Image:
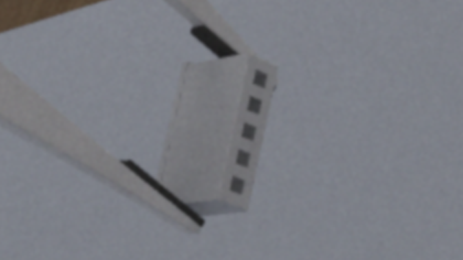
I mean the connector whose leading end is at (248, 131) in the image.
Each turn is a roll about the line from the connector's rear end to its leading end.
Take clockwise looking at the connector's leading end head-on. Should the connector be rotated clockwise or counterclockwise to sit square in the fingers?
Clockwise
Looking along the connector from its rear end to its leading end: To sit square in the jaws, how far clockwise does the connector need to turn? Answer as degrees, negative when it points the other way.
-16
